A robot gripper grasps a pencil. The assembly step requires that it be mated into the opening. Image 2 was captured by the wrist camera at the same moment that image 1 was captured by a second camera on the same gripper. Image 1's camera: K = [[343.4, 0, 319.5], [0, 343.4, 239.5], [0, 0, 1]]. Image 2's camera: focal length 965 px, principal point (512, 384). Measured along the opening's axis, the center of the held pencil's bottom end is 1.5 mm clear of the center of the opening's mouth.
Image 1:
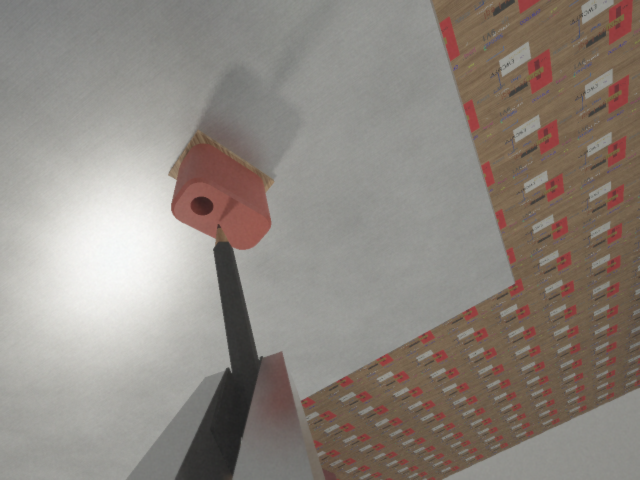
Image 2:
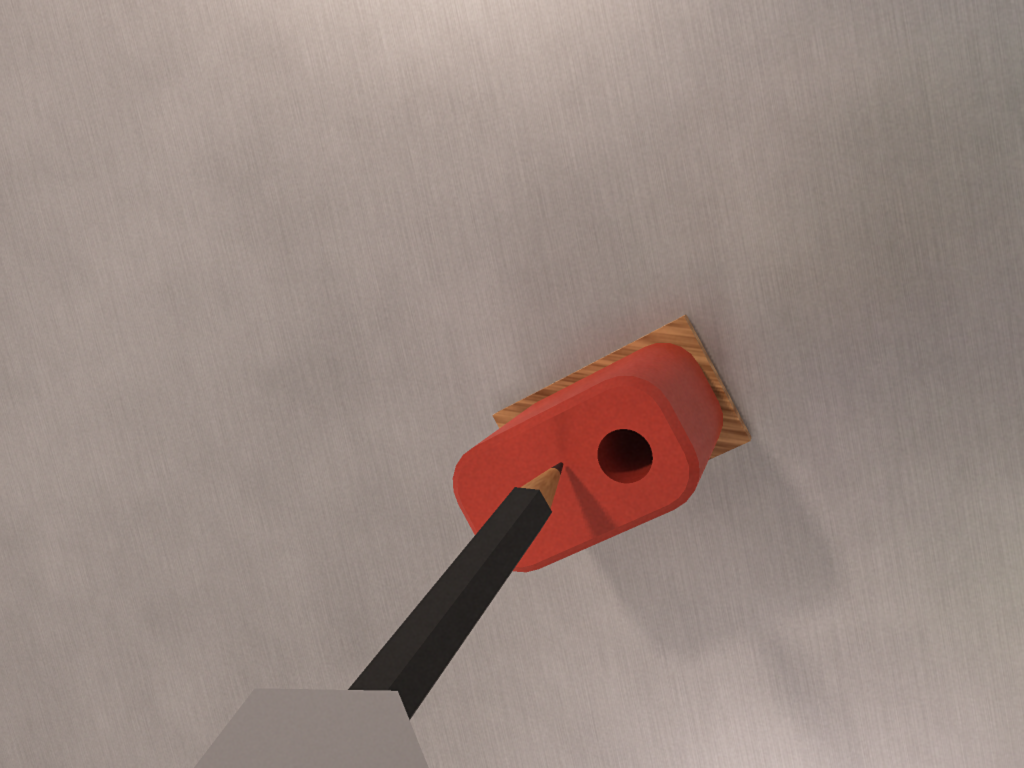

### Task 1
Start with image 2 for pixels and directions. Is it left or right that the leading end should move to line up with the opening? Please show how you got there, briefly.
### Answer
Leading end at (561, 464), opening at (624, 456)
Gap along the axis ≈ 1.5 mm
Pushed straight in, it lands at (563, 462)
Its miss has a component of 61.6 px left
Scale that way ≈ 5.14 px/mm
Offset = 61.6 / 5.14 = 12.0 mm
Final answer: right
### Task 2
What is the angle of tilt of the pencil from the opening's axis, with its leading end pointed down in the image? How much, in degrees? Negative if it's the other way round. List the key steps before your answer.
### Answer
Leading end at (561, 464)
50 mm back along its center line: (466, 590)
If it were straight, that would be at (470, 556)
The difference has a component of 35.9 px down in the image
At about 6.55 px/mm, that's 35.9 / 6.55 = 5.5 mm
Its back end leans asin(5.5 / 50) = 6° that way, so its leading end points up in the image
Final answer: -6
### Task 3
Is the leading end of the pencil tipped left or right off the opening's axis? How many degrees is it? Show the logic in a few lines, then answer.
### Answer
Leading end at (561, 464)
50 mm back along its center line: (466, 590)
If it were straight, that would be at (470, 556)
The difference has a component of 5.6 px left
At about 6.57 px/mm, that's 5.6 / 6.57 = 0.9 mm
Its back end leans asin(0.9 / 50) = 1° that way, so its leading end points right
Final answer: 1° right
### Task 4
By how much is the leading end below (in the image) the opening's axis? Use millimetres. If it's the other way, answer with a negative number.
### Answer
+2.2
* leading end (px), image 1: (218, 224)
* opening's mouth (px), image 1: (202, 206)
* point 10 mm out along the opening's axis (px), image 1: (201, 217)
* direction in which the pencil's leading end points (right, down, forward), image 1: [-0.33, -0.56, 0.76]
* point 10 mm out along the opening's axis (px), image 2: (613, 470)
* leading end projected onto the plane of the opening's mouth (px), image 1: (218, 222)
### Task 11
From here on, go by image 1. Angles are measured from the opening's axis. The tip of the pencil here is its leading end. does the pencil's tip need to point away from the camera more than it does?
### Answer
no
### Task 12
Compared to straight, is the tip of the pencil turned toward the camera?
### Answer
No
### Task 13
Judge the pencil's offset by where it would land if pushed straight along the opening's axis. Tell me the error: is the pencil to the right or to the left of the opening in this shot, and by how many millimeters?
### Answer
To the right, 8.1 millimeters
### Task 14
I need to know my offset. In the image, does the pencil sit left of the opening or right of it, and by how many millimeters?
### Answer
Right of it, 8.1 mm
